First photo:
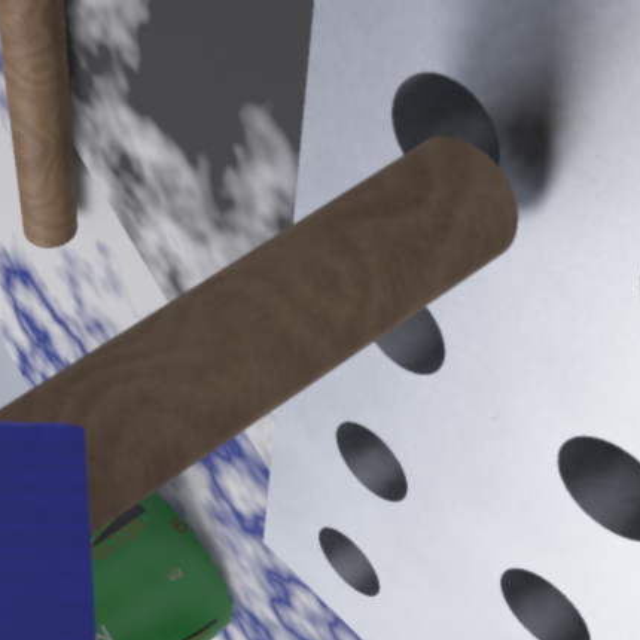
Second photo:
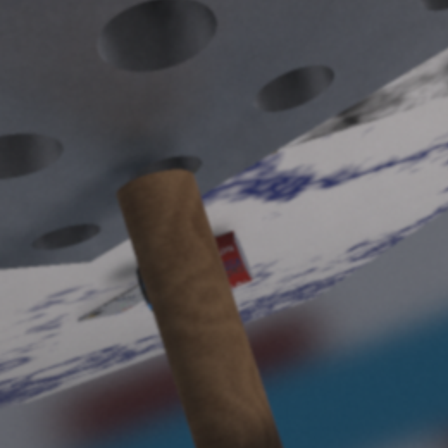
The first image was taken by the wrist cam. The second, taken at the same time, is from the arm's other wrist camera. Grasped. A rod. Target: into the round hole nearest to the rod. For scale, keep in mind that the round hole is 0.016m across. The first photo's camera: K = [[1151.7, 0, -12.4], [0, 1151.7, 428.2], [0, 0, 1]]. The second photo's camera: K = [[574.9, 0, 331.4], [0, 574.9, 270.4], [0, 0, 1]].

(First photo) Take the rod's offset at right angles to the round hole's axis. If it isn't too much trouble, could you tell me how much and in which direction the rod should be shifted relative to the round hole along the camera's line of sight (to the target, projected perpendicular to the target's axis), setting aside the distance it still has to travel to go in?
1.9 mm away from the camera
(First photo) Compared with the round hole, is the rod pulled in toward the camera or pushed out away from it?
Pulled in
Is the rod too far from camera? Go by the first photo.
No
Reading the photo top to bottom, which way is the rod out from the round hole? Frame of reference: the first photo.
Toward the bottom
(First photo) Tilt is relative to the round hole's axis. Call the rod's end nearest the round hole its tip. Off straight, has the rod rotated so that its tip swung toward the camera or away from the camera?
Away from the camera
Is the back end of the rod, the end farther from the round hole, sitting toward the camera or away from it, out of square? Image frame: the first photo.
Toward the camera
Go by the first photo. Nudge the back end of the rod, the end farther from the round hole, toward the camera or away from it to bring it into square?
Away from it
